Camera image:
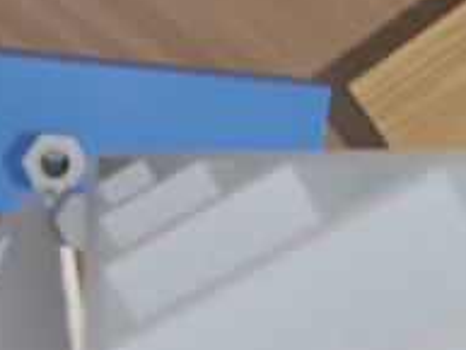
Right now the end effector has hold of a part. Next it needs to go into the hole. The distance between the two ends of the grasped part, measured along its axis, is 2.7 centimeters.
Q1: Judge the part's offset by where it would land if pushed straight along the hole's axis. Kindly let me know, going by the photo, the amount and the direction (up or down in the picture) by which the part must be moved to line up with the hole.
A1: Up, 3.0 mm
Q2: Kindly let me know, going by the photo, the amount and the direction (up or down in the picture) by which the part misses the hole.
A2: Down, 3.0 mm
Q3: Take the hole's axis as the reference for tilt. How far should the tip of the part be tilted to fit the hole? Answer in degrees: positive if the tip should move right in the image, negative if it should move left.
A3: +9°
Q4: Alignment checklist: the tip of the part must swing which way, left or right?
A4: right
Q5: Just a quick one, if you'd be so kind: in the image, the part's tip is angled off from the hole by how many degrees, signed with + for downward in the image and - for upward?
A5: +6°
